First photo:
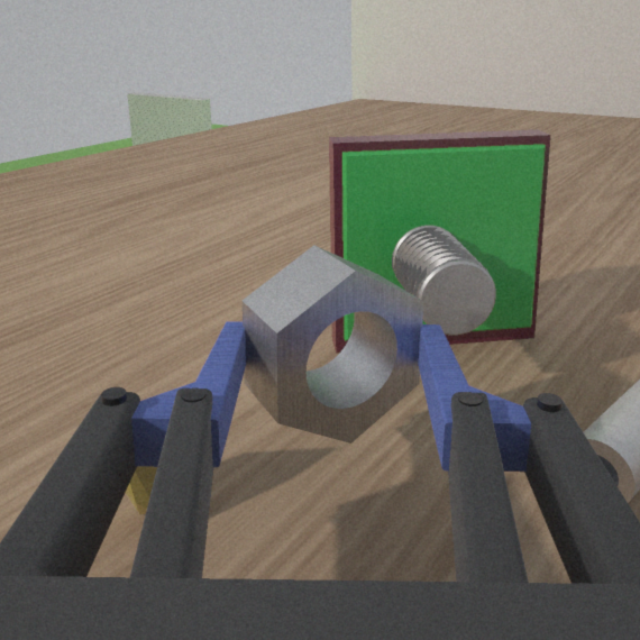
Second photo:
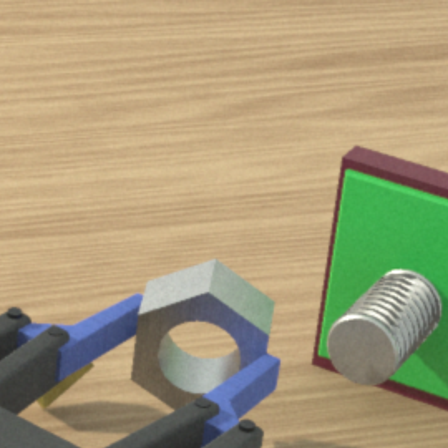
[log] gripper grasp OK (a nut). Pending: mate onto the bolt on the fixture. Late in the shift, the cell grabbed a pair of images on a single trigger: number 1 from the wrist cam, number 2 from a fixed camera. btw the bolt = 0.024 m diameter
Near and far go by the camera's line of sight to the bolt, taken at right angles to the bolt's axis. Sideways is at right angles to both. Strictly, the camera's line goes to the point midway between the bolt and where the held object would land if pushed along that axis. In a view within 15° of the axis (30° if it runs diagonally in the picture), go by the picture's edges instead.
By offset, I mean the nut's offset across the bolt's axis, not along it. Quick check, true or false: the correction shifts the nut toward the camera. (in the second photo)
True
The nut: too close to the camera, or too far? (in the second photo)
Too far
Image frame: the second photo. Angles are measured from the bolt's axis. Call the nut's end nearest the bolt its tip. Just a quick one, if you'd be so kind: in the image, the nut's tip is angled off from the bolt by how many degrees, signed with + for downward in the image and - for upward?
-18°
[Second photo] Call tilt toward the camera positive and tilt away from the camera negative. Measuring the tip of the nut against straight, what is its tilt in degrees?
-11°
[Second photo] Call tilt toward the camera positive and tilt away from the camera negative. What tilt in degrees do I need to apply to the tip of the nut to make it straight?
+11°
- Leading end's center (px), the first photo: (313, 327)
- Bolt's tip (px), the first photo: (458, 299)
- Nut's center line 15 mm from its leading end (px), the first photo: (341, 351)
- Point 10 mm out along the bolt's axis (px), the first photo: (468, 313)
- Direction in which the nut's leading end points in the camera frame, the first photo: [-0.48, -0.27, 0.83]
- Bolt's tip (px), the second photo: (361, 351)
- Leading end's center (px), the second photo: (206, 323)
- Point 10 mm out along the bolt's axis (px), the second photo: (347, 365)
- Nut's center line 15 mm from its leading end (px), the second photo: (201, 348)
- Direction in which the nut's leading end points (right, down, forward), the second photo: [0.13, -0.60, 0.79]
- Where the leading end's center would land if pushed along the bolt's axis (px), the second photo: (232, 300)
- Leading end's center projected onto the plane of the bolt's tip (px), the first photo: (306, 300)
